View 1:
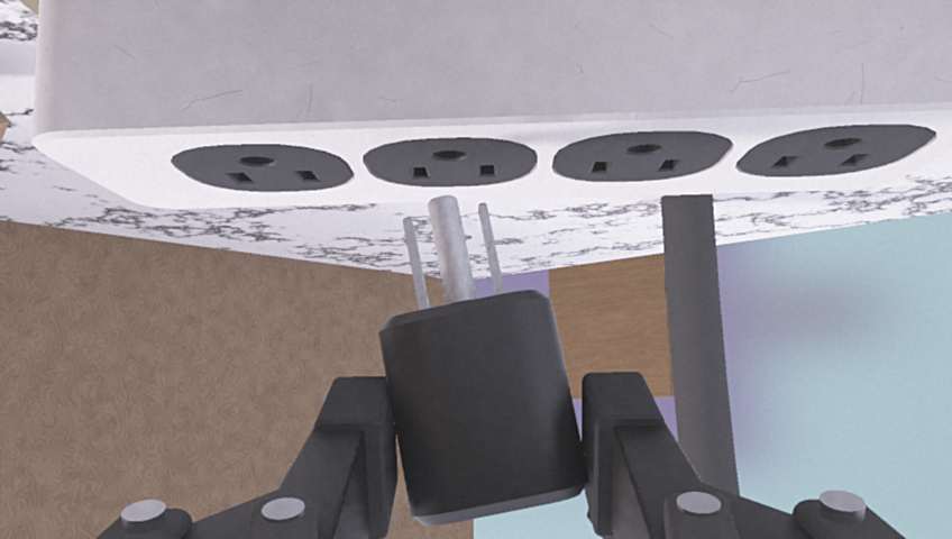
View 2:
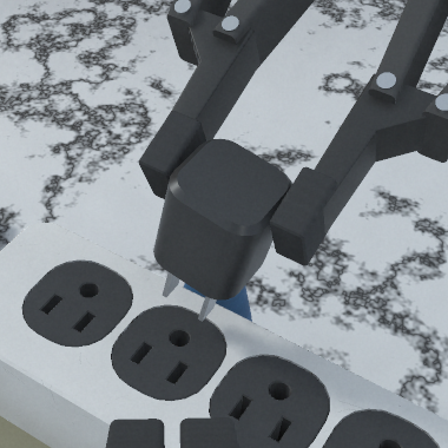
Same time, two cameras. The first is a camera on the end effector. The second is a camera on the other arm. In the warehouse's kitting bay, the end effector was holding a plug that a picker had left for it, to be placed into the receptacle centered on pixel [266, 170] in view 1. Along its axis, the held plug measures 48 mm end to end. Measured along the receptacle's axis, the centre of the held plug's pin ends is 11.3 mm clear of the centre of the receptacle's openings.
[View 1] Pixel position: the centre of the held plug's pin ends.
[443, 207]
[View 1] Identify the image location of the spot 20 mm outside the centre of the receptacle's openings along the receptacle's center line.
[265, 278]
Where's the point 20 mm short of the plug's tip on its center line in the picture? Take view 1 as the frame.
[467, 327]
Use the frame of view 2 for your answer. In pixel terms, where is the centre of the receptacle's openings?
[77, 301]
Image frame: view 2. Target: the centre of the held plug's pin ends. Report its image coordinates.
[197, 291]
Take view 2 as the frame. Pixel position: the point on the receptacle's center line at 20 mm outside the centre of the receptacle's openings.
[72, 258]
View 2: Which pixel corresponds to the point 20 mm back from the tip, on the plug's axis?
[210, 250]
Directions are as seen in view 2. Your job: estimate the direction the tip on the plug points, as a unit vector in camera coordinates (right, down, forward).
[-0.14, 0.52, 0.84]
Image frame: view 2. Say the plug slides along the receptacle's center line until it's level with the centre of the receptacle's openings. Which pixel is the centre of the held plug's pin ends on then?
[196, 315]
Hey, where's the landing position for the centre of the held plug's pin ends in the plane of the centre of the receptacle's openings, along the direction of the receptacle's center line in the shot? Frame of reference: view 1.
[442, 139]
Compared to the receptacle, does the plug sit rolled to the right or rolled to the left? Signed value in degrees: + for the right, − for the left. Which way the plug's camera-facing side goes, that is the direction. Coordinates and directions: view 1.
1.1
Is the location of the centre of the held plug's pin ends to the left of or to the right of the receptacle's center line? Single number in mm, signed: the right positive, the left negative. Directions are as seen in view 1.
30
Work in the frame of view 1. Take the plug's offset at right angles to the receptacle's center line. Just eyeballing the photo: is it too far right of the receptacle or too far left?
It's too far right.
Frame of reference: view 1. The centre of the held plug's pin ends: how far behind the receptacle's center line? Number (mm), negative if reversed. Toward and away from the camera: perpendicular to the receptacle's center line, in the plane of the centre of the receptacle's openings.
-21
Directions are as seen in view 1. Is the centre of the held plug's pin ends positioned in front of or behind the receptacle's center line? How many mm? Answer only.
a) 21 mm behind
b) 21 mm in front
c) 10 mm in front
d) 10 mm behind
b
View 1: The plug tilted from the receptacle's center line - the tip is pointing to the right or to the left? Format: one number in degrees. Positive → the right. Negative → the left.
-9.8
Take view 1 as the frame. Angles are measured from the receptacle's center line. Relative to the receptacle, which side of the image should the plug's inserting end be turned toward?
Right
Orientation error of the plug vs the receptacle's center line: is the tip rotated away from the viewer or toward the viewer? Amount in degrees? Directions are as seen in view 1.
1.9° away
